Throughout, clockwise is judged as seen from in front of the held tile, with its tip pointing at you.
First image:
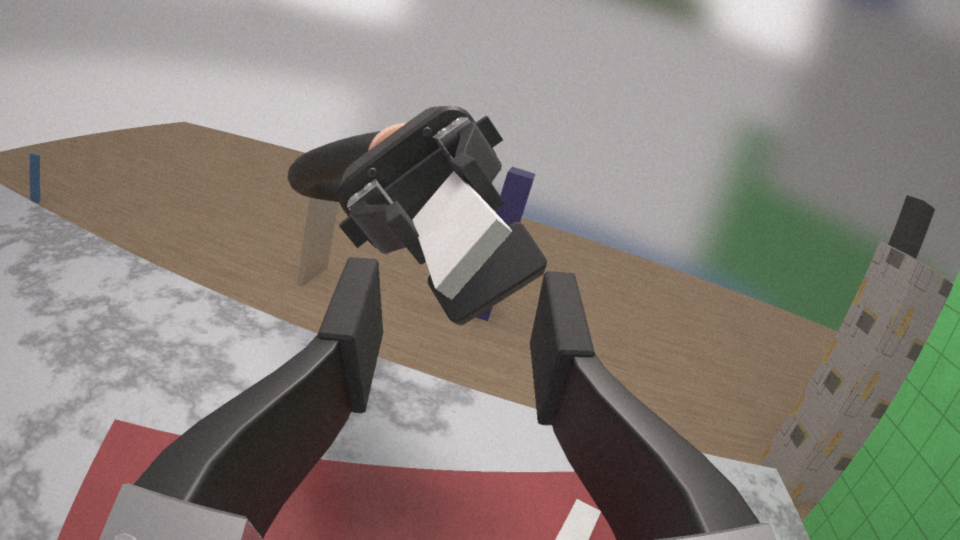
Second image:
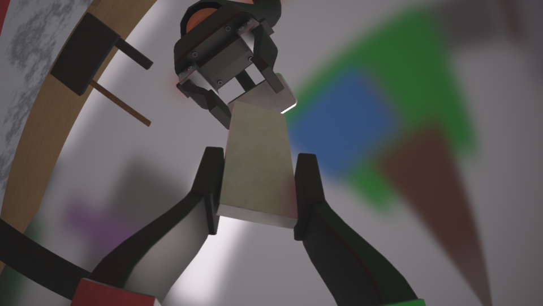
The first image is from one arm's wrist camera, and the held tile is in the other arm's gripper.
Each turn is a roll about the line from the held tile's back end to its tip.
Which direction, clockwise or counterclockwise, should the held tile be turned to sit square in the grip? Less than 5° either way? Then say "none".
clockwise
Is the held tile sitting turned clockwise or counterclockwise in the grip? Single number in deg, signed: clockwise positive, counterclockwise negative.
-15
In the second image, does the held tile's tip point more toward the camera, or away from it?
away
